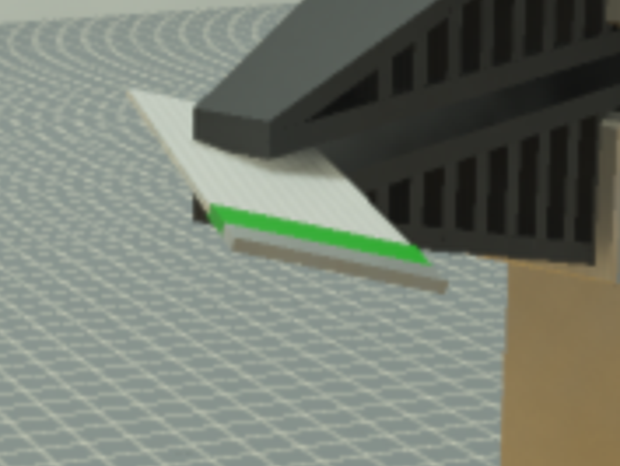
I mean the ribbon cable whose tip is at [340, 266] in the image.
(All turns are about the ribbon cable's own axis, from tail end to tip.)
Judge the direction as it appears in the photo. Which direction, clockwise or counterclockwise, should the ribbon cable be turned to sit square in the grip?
Counterclockwise
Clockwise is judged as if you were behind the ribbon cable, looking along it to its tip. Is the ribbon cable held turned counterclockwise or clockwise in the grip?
Counterclockwise
